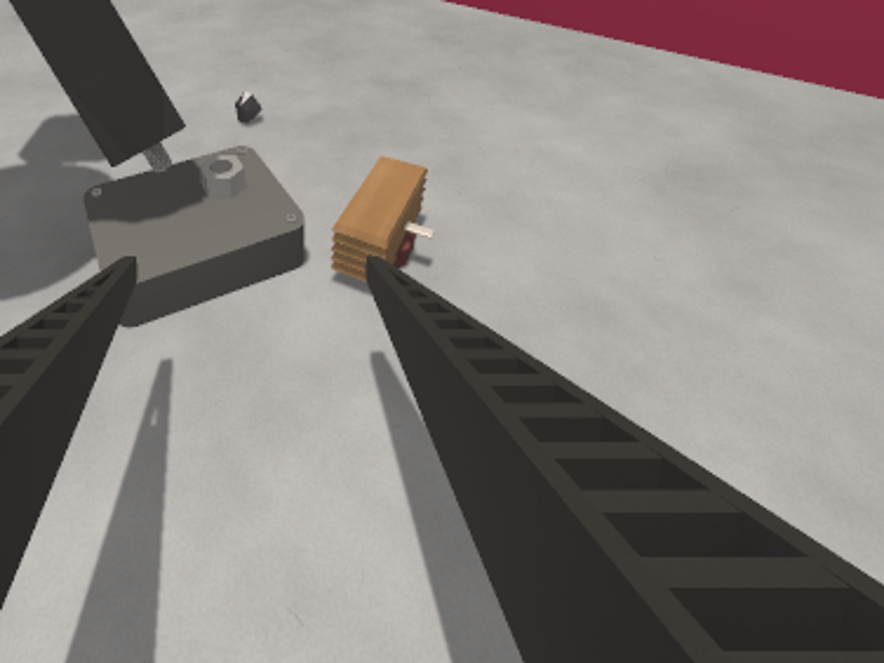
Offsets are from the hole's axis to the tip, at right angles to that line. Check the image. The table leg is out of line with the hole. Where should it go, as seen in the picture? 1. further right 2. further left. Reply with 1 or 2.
1
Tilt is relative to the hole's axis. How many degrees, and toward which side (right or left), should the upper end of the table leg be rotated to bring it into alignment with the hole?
17° to the right
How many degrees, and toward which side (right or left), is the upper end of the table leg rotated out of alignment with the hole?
17° to the left
